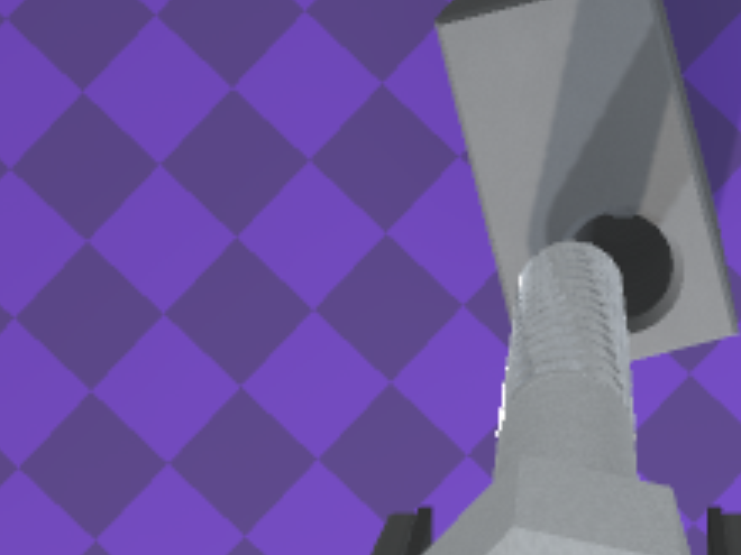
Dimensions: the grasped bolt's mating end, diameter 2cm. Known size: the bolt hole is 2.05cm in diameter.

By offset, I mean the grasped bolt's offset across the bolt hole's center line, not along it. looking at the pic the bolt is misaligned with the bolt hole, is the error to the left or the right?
to the left
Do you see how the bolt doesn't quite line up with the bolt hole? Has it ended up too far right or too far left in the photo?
It's ended up too far left.
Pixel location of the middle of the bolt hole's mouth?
[619, 270]
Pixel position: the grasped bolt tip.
[570, 291]
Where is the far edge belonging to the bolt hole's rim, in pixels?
[614, 324]
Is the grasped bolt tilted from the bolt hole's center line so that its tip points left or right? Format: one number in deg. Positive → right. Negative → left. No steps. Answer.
-3
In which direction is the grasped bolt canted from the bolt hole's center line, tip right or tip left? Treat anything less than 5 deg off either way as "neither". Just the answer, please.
neither
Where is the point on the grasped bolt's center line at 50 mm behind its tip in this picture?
[565, 473]
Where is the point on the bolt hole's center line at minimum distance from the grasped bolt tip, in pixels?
[618, 283]
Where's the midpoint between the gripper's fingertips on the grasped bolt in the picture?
[570, 543]
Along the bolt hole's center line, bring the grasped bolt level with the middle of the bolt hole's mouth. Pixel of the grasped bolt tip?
[572, 277]
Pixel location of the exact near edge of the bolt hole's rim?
[623, 215]
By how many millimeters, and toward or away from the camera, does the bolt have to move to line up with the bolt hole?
2.2 mm toward the camera.
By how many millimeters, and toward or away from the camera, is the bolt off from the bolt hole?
2.2 mm away from the camera.
